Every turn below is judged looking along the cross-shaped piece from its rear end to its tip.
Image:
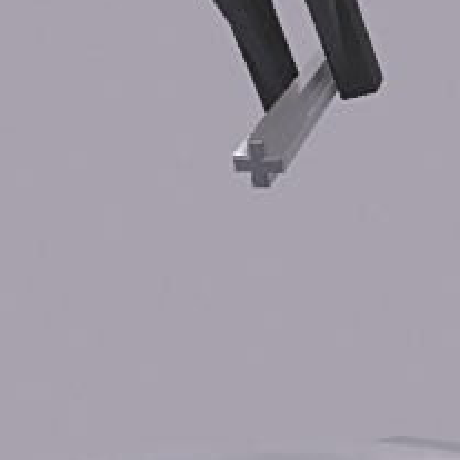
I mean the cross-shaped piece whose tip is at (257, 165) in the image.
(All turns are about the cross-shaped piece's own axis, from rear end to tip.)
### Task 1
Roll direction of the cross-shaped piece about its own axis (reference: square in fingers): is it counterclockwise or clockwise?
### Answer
counterclockwise
